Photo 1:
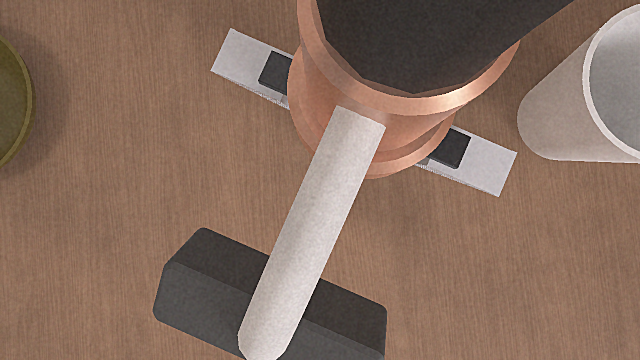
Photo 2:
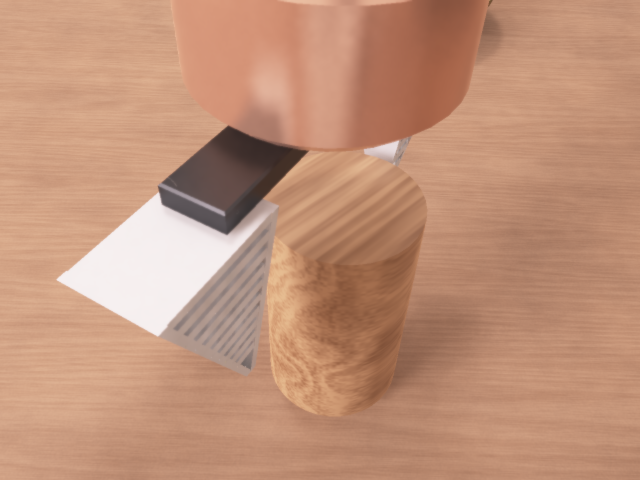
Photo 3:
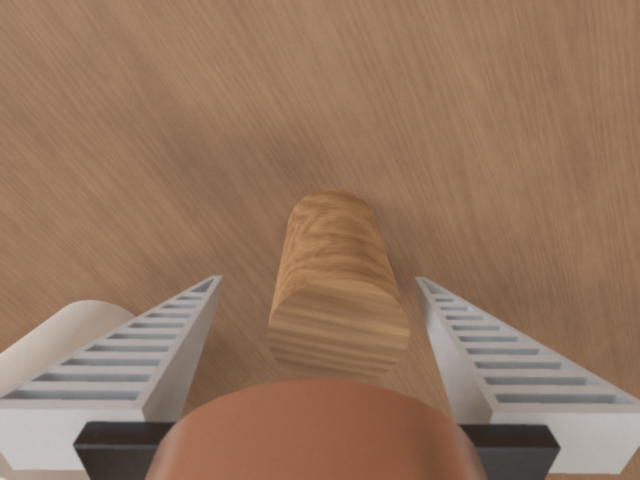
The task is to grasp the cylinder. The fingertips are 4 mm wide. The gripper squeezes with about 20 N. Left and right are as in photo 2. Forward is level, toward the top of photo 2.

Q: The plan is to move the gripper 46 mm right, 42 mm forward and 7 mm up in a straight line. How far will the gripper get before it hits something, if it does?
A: About 22 mm
